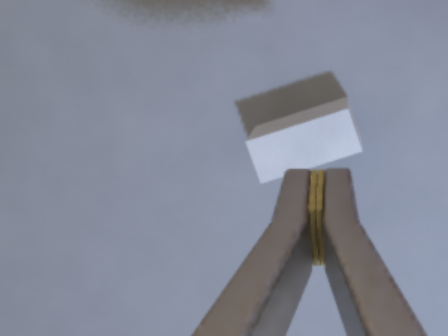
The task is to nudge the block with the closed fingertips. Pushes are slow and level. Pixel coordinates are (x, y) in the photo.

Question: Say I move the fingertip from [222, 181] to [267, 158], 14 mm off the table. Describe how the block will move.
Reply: It slides along with almost no turn.
